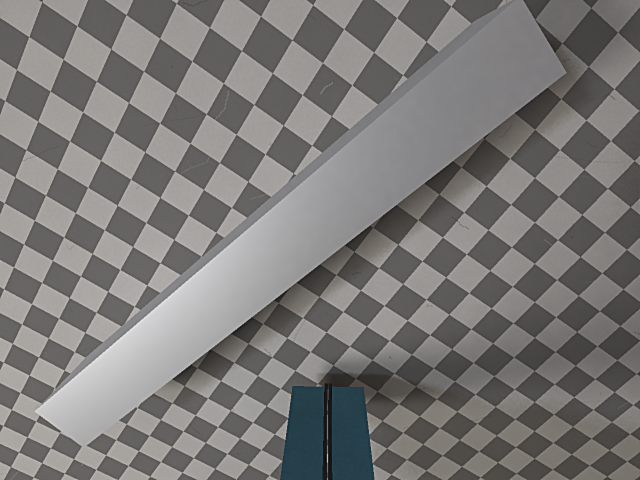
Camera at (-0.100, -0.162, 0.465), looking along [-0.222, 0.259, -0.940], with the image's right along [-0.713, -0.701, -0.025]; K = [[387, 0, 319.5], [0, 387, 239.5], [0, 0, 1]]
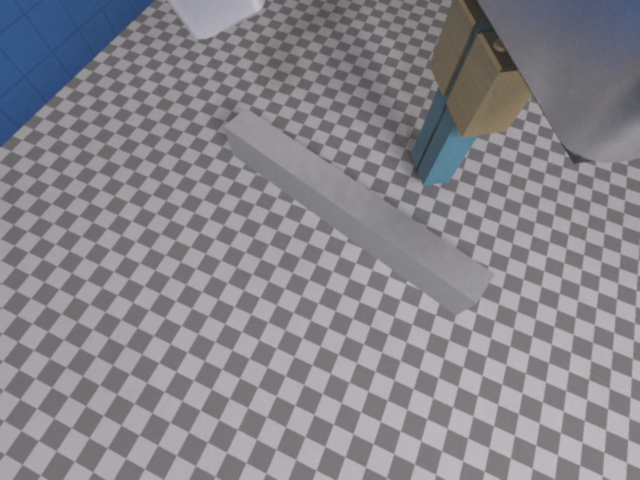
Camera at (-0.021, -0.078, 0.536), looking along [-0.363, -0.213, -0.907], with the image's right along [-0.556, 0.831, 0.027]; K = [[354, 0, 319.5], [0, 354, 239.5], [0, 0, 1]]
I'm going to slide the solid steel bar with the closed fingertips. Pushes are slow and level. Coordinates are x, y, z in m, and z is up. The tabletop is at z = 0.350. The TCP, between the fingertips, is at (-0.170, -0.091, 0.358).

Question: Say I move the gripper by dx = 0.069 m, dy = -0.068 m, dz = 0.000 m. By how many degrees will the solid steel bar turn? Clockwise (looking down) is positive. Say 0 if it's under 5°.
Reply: -22
